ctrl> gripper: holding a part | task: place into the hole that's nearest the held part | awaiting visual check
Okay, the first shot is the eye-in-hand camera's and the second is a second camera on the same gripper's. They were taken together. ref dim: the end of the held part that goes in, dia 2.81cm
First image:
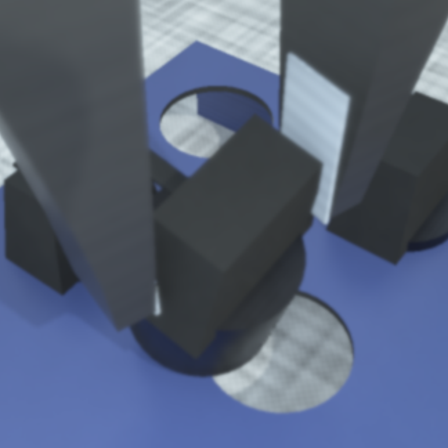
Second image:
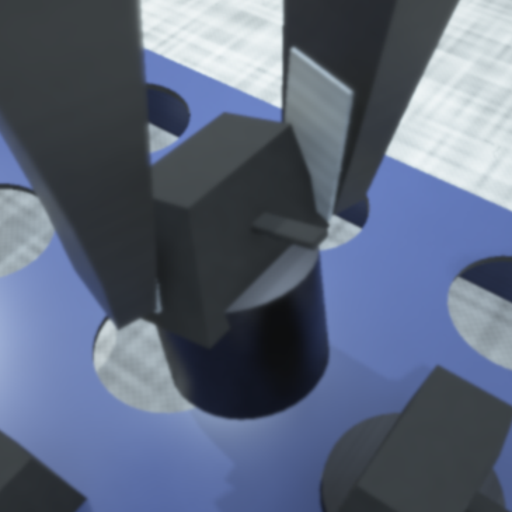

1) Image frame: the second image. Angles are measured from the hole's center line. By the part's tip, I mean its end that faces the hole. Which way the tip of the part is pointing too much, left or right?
It points too much to the right.
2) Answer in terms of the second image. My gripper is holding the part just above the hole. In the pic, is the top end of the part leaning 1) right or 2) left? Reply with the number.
2
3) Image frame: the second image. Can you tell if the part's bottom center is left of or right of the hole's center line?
right
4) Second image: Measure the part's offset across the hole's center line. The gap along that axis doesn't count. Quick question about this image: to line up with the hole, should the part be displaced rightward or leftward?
It should be displaced leftward.
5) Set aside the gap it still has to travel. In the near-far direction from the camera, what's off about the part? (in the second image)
It's too near the camera.
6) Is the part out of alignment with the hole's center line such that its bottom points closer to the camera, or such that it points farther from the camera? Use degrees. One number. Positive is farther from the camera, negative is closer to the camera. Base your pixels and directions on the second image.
-13
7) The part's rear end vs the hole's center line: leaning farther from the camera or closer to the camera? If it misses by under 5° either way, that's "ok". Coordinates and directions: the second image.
farther
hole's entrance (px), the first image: [278, 345]
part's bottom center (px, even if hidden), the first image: [199, 308]
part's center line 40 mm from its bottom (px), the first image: [238, 192]
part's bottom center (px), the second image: [249, 361]
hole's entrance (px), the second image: [168, 345]
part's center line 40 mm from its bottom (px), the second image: [209, 162]
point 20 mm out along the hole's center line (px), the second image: [160, 278]
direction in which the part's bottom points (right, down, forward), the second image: [0.18, 0.75, 0.63]
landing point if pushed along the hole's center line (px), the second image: [249, 372]
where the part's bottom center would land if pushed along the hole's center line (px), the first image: [199, 320]
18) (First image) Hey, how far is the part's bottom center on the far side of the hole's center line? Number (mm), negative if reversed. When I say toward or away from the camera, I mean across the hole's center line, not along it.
5.2
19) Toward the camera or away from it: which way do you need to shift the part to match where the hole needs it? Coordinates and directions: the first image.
Toward
